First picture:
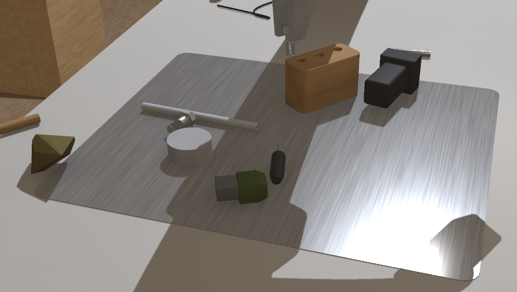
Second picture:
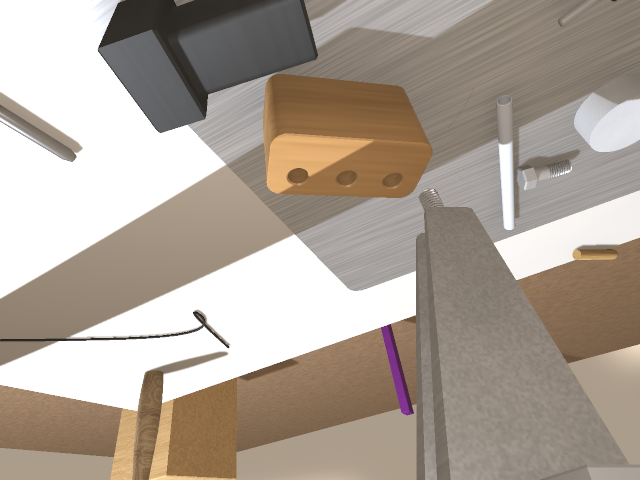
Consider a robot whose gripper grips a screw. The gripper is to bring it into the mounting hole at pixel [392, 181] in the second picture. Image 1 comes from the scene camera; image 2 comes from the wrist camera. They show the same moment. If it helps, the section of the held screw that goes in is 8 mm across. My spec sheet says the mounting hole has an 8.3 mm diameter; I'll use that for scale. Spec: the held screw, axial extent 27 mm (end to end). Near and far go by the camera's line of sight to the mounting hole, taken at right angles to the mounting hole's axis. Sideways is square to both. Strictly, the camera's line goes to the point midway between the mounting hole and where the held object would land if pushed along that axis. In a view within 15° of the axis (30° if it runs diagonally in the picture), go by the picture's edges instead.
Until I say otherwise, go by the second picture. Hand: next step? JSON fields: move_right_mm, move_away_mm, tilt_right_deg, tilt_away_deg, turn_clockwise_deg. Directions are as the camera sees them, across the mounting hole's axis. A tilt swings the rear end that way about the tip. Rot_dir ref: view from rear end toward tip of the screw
{"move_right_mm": -11.2, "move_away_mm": -5.5, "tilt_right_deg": -2, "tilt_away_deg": 0, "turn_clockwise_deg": 0}
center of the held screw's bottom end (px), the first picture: [290, 54]
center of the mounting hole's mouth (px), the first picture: [300, 60]
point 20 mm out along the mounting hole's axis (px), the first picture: [300, 38]
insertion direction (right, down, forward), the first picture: [0.02, 0.86, 0.52]
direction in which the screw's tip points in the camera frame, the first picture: [0.03, 0.84, 0.55]
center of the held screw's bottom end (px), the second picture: [427, 194]
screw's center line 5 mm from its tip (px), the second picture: [431, 203]
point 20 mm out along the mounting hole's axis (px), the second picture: [405, 216]
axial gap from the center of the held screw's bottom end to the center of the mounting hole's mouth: 9.2 mm
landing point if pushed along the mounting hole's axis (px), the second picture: [421, 179]
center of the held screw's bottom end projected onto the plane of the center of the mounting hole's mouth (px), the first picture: [290, 64]
